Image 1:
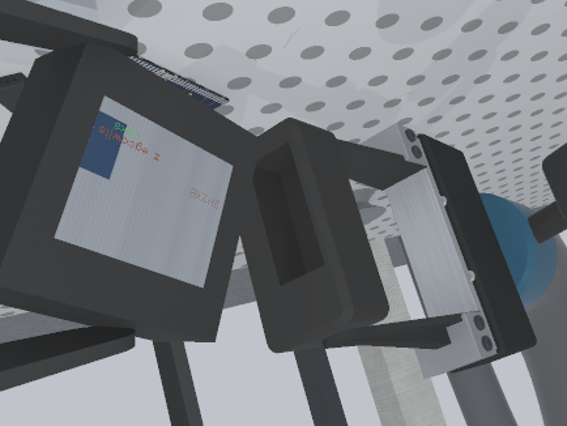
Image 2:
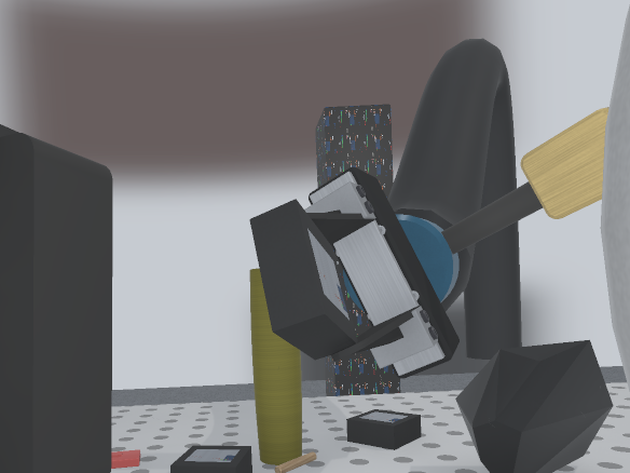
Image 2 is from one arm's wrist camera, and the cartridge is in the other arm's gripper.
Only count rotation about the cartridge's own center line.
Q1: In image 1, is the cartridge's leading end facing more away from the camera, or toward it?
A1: Away
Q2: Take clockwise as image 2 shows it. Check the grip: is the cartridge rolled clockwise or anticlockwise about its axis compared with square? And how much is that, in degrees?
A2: Clockwise, 8 degrees
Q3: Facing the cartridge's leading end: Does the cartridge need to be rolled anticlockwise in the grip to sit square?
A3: Yes
